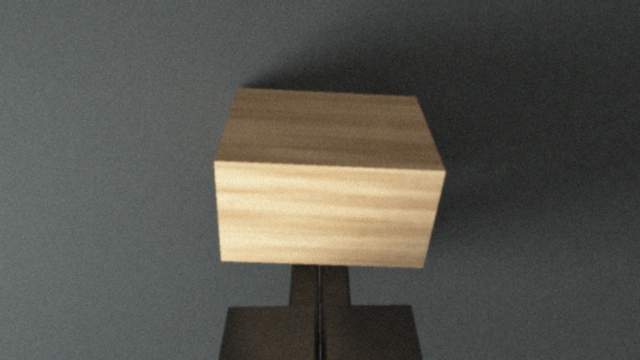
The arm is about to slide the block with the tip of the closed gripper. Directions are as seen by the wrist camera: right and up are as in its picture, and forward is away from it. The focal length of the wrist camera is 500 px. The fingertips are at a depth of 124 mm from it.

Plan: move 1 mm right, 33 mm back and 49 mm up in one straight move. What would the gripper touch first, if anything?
The block

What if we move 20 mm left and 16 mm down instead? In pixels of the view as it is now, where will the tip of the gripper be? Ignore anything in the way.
(239, 329)
